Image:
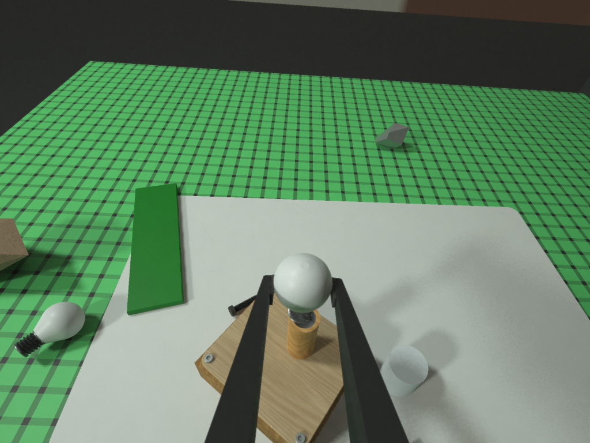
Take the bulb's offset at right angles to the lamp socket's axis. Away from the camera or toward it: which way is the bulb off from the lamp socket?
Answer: toward
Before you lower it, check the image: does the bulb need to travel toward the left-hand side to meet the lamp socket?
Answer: No
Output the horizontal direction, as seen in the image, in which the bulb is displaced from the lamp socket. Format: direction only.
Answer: left
